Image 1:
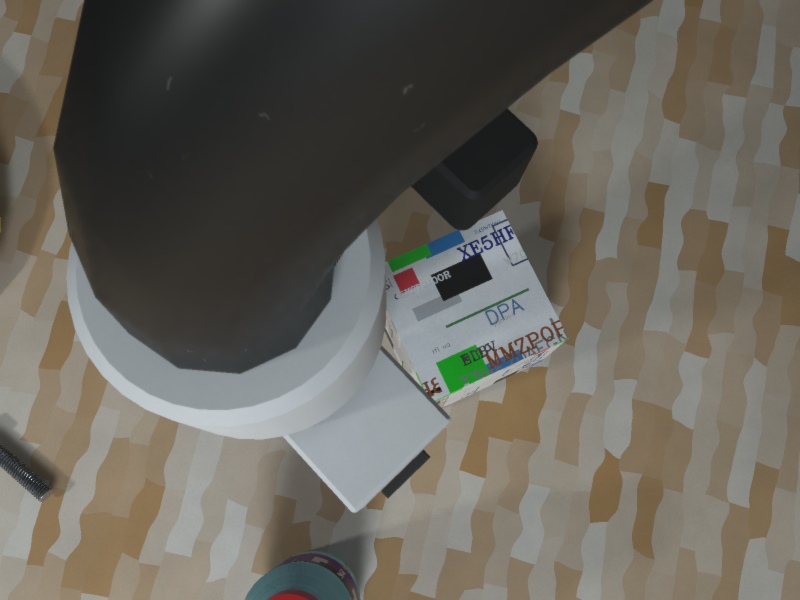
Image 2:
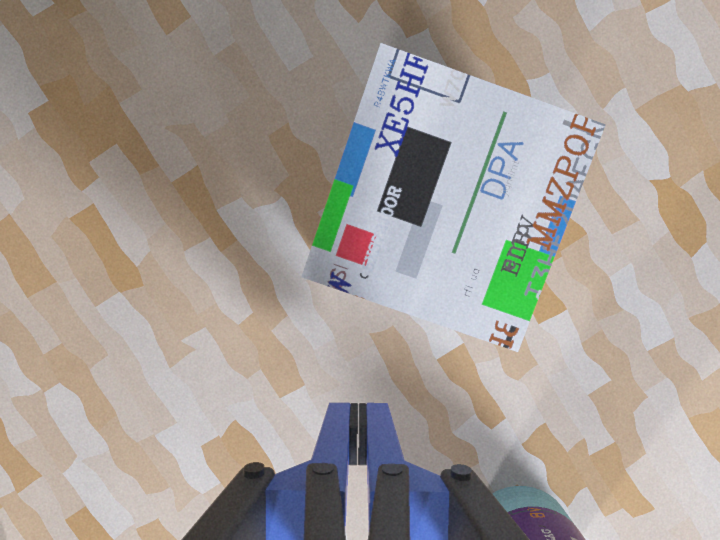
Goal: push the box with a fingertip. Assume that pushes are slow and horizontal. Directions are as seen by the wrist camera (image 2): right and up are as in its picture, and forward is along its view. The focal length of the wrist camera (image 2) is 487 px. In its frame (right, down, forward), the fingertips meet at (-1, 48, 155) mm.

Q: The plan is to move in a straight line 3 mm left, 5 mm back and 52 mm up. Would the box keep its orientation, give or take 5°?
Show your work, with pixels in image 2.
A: The push goes from (358, 420) to (348, 256).
In image 2, it goes mostly up.
The center of mass is at (432, 206). Projected to the push's height, it's at (437, 205).
The push's line passes left of the center of mass.
Pushing up, left of the center of mass, turns it clockwise.
Answer: No.
